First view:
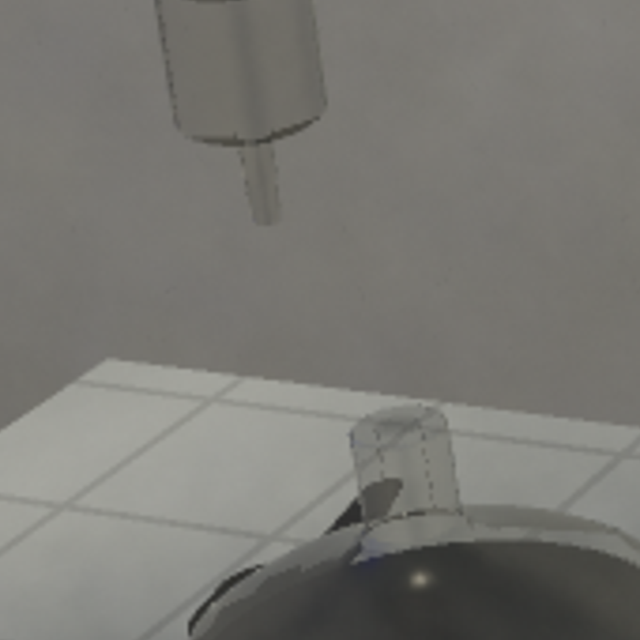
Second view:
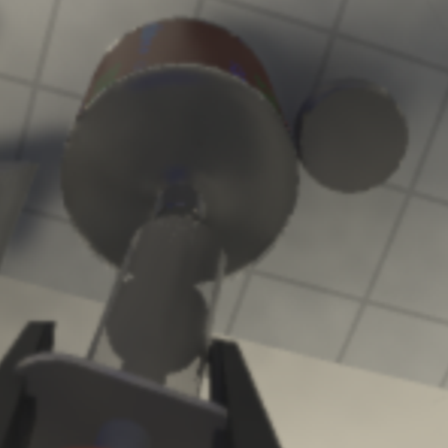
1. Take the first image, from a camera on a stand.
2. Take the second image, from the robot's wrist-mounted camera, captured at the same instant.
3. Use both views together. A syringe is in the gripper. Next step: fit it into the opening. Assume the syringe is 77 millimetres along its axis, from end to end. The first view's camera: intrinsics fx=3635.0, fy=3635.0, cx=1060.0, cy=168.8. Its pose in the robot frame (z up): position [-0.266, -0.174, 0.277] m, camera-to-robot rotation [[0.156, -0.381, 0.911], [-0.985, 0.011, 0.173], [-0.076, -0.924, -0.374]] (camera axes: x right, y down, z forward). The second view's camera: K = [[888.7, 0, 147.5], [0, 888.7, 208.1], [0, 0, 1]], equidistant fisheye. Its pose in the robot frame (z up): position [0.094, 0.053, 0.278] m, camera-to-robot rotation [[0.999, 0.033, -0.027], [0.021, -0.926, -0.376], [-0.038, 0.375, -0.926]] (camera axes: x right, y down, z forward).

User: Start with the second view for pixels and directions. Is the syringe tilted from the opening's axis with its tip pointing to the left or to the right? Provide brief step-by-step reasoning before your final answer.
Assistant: Tip at (187, 221)
50 mm back along its center line: (140, 381)
If it were straight, that would be at (188, 362)
The difference has a component of 47.8 px to the left
At about 7.17 px/mm, that's 47.8 / 7.17 = 6.7 mm
Its rear end leans asin(6.7 / 50) = 8° that way, so its tip points to the right
Answer: right

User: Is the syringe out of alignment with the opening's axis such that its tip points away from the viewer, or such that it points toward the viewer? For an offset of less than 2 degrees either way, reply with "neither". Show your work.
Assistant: If it were straight, the syringe would be seen about 23° from end-on
It's seen about 28° from end-on
Its rear end leans 28 - 23 = 5° away from the viewer, so its tip points toward the viewer
Answer: toward

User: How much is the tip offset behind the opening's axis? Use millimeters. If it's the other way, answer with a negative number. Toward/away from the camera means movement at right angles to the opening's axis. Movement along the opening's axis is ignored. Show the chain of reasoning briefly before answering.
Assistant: The second view: tip at (187, 221), opening at (179, 227)
The first view: tip at (266, 219), opening at (397, 425)
Let g be the gap along the axis, d the offset away from the second view's camera, and s the offset to the right in the second view
s ≈ 1.7 mm
In the second view it looks -1.1 mm out along the axis: 0.4 g + 0.92 d - 0.01 s = -1.1
In the first view it looks 25.7 mm out along the axis: 0.91 g - 0.15 d + 0.39 s = 25.7
Solving: g = 25.5 mm, d = -12.3 mm
Answer: -12.3

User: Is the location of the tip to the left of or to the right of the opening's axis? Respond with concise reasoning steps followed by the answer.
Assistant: Tip at (187, 221), opening at (179, 227)
Gap along the axis ≈ 25.6 mm
Pushed straight in, it lands at (187, 175)
Its miss has a component of 7.9 px to the right
Scale that way ≈ 4.59 px/mm
Offset = 7.9 / 4.59 = 1.7 mm
Answer: right

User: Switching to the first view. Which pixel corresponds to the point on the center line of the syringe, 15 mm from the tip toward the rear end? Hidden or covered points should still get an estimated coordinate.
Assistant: (249, 104)

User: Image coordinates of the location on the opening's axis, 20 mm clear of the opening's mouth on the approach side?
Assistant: (372, 267)

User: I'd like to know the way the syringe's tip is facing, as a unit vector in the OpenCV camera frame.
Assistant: [0.02, 0.86, 0.50]

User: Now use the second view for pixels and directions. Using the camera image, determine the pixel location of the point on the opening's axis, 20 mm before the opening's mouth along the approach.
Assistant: (178, 267)

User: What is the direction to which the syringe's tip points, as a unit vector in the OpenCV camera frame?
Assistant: [0.17, -0.44, 0.88]

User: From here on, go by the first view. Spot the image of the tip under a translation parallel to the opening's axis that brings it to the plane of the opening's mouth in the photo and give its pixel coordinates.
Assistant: (301, 420)

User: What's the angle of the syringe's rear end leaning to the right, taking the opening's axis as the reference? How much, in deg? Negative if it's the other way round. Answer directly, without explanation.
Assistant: 1
